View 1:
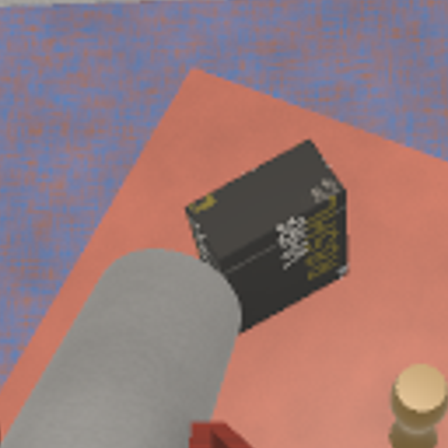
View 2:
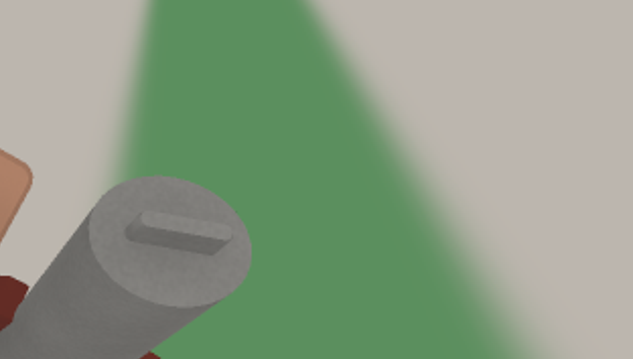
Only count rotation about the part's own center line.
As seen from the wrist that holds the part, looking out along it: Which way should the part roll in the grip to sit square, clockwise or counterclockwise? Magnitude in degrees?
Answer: 18° counterclockwise
